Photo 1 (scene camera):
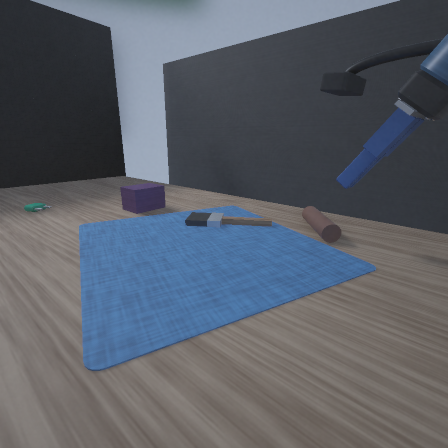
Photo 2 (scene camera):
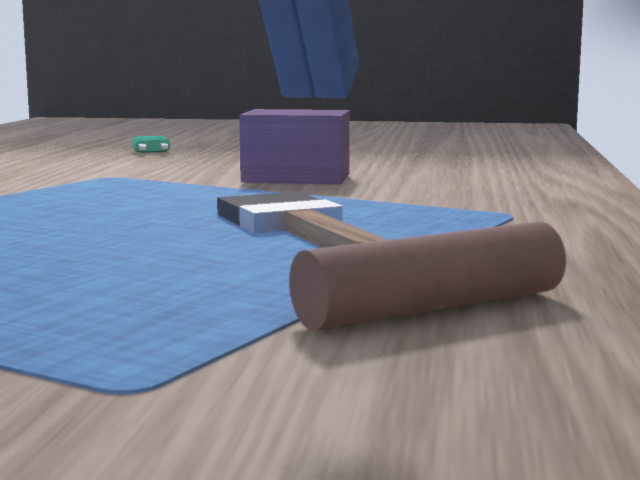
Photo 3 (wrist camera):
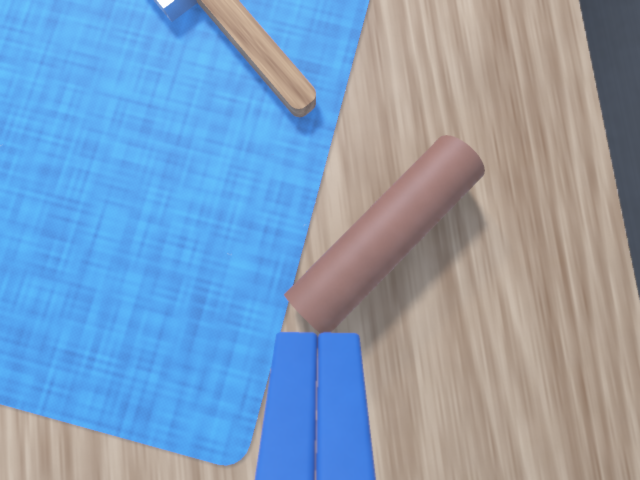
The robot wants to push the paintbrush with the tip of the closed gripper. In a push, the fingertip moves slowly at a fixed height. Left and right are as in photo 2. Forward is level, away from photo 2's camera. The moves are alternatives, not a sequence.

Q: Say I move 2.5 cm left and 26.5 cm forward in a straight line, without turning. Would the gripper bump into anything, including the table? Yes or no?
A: No

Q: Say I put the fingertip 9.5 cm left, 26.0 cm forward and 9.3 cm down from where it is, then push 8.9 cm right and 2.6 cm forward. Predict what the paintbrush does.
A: It slides, and turns clockwise by about 35° (seen from above).
